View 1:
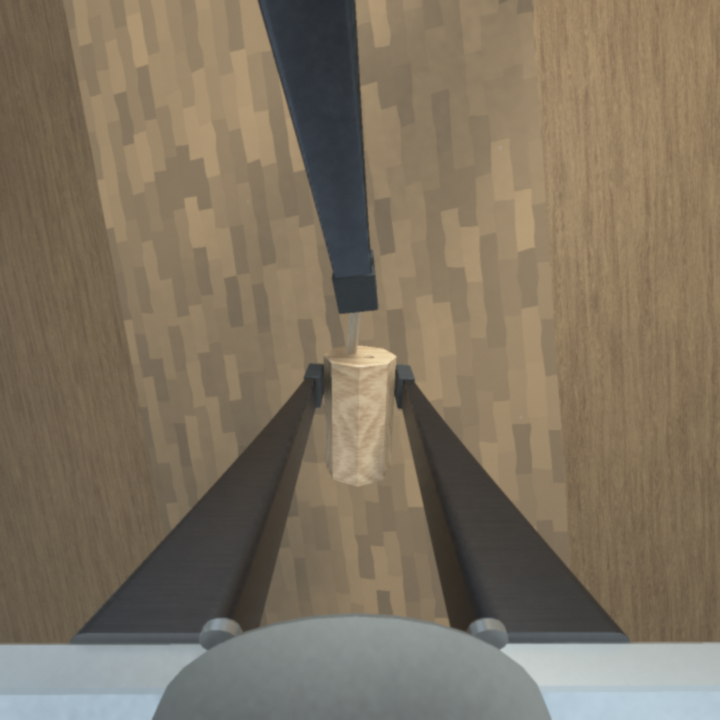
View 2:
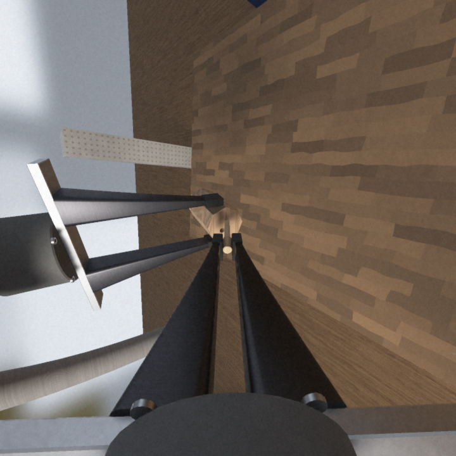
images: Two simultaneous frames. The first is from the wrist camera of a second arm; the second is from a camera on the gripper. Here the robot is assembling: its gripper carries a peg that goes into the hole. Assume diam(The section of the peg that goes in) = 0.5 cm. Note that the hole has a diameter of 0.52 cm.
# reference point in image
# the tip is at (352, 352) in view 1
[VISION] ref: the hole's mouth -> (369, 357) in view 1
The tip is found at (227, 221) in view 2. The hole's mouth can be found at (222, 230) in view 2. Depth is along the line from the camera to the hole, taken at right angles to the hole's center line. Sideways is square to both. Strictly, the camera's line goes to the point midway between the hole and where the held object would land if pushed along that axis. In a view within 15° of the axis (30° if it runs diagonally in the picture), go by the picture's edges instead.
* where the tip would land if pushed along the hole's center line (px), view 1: (352, 354)
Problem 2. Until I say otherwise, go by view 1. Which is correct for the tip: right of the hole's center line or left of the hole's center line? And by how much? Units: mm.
8.6 mm left
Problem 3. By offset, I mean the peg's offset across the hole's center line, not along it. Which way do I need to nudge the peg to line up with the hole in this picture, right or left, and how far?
Right, 8.6 mm
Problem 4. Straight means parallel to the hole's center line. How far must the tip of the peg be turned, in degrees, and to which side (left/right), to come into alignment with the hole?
3 degrees, right
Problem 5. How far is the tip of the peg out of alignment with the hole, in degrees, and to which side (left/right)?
3 degrees, left
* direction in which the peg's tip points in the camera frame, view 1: [-0.08, 0.73, 0.68]
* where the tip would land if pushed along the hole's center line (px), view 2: (226, 221)
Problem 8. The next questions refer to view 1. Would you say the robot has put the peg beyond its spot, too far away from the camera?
Yes
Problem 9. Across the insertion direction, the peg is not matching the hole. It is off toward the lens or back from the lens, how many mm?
Back from the lens, 4.8 mm.
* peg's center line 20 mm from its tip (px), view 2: (227, 233)
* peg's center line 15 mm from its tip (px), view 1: (353, 328)
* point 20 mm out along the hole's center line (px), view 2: (231, 240)
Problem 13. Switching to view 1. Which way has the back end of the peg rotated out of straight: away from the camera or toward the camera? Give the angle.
Toward the camera, 26°
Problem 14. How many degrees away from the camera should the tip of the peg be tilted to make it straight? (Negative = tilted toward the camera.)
-26°
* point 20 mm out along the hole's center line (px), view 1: (370, 316)
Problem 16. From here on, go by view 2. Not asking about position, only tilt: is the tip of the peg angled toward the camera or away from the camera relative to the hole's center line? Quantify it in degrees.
15 deg away
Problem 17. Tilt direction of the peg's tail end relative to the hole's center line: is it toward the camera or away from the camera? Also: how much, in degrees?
15 deg toward
